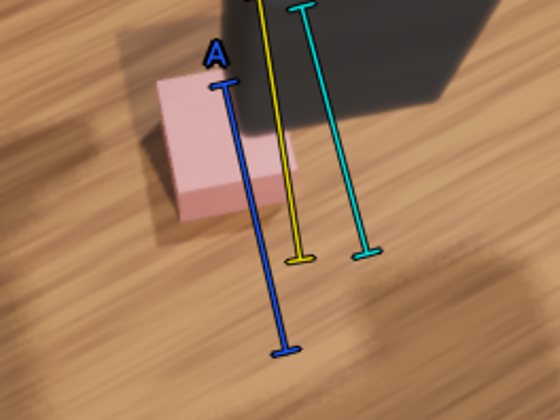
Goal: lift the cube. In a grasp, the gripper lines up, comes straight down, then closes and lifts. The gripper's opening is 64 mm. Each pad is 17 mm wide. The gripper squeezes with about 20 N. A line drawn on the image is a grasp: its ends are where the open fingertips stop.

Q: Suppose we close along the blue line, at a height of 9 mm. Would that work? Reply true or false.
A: true
